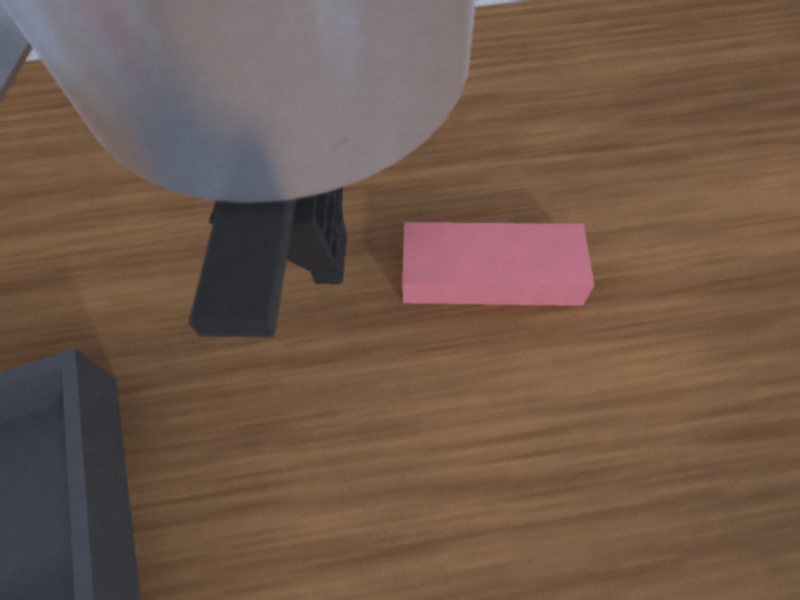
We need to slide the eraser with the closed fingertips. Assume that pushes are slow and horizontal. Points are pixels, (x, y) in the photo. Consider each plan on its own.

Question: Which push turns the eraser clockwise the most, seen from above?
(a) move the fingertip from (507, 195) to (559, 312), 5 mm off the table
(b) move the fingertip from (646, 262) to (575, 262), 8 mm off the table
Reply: (a)
